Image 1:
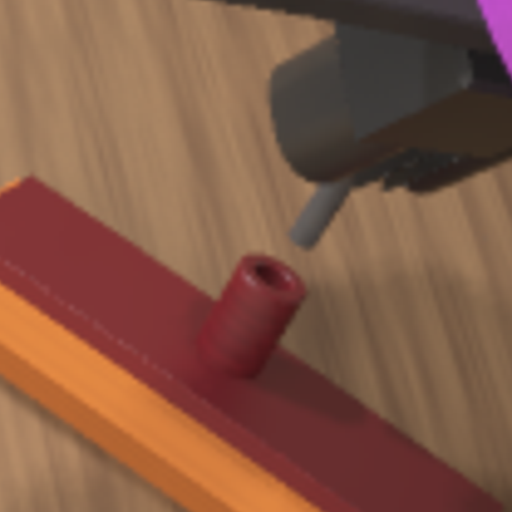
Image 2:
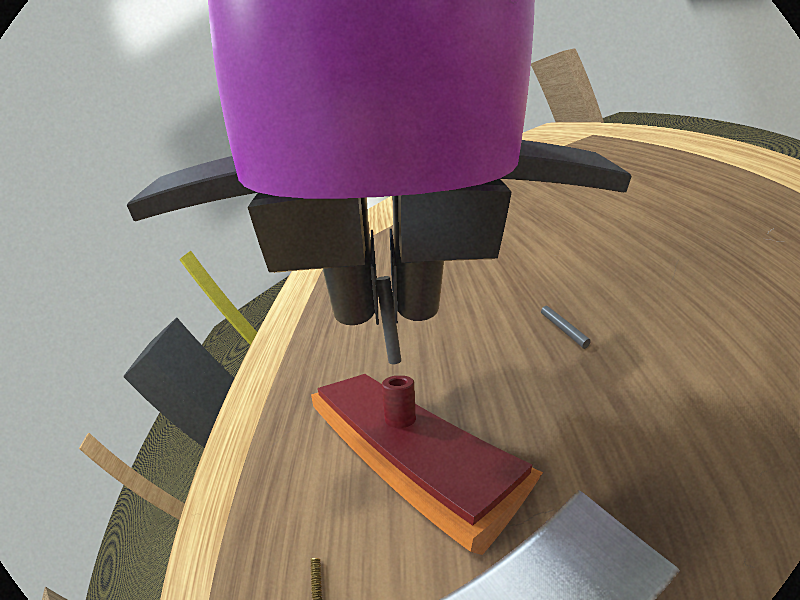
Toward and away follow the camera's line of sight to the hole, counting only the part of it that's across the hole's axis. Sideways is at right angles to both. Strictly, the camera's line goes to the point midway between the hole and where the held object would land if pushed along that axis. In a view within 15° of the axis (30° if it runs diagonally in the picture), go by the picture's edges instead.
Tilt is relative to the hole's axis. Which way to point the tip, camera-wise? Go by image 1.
Toward the camera.
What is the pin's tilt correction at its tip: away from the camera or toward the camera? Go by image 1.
The tip needs 8° toward the camera.
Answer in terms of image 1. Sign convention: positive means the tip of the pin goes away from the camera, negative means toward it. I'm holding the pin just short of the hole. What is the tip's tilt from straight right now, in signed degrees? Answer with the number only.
8
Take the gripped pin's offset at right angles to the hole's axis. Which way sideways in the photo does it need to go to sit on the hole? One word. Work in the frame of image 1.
left
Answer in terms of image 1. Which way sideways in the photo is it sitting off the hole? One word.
right
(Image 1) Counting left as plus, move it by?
1 mm
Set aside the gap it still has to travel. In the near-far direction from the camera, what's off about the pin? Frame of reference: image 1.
It's too near the camera.
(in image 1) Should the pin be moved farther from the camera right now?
Yes
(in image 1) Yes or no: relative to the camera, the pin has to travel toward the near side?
No
